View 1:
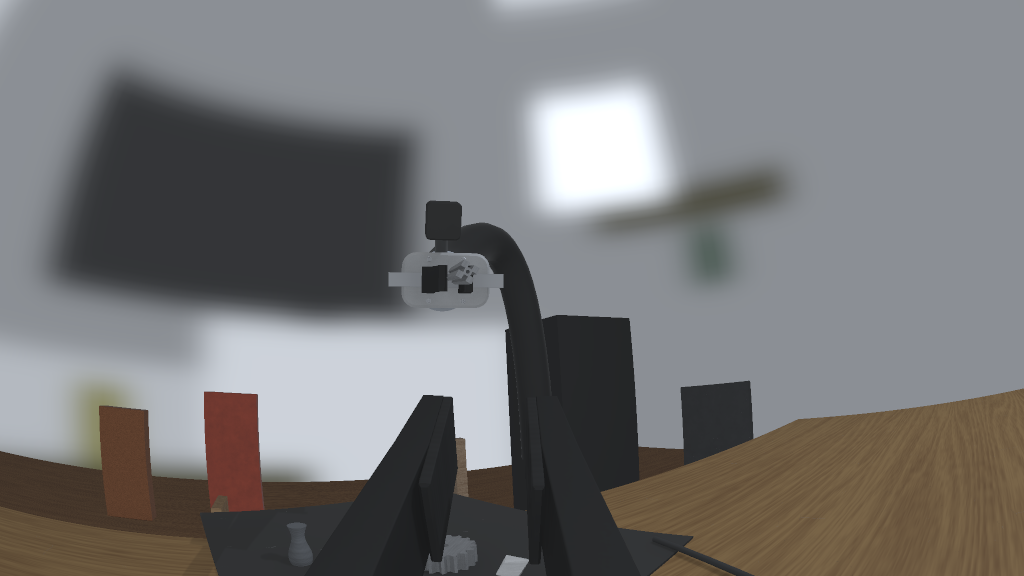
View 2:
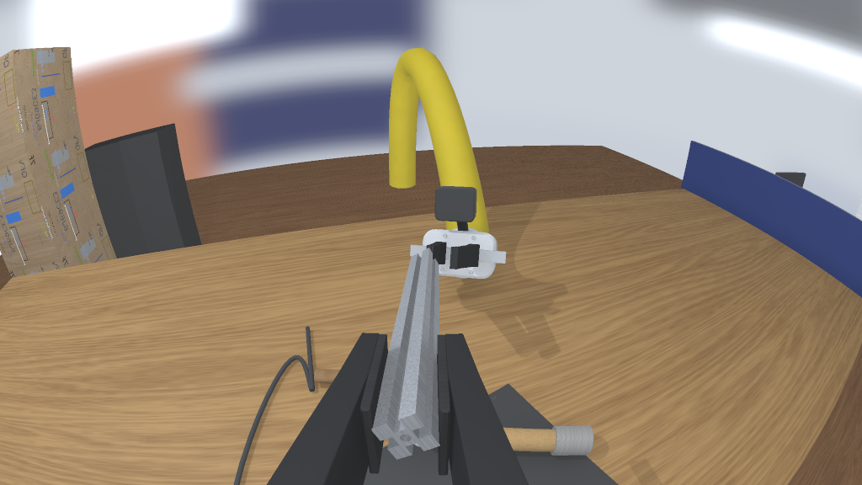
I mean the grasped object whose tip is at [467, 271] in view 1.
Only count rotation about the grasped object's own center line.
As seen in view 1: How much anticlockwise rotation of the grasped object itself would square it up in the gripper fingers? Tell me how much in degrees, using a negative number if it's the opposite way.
28
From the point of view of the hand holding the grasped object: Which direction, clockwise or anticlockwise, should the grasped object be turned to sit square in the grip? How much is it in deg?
clockwise, 28 deg
